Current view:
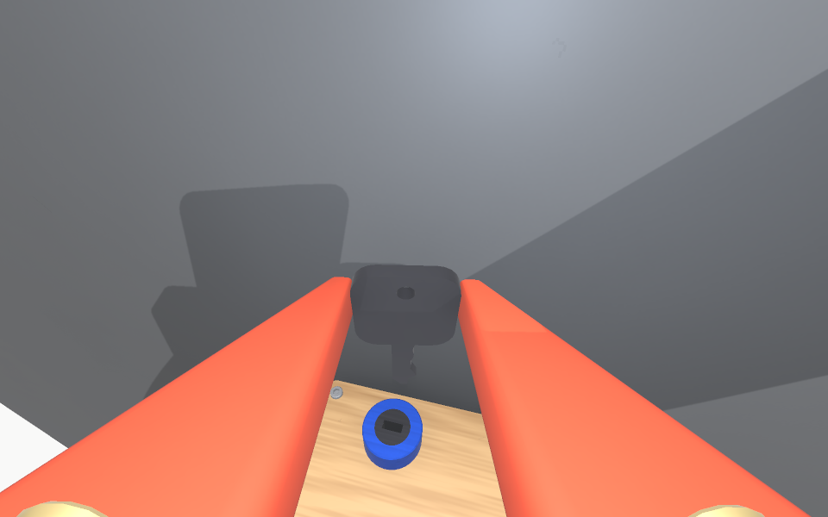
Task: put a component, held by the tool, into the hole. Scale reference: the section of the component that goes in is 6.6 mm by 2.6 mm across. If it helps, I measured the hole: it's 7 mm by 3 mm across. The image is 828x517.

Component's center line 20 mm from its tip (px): (404, 338)
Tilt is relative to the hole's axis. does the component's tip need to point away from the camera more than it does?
no
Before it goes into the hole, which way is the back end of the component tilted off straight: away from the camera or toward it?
The back end is tilted 2° toward the camera.
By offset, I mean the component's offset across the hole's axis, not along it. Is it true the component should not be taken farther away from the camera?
No
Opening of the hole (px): (392, 426)
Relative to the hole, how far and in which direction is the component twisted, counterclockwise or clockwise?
It's twisted 13° counterclockwise.
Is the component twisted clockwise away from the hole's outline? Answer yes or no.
No
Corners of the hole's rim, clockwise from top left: (384, 420), (403, 424), (401, 433), (381, 428)
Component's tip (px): (404, 379)
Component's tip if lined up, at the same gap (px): (390, 376)
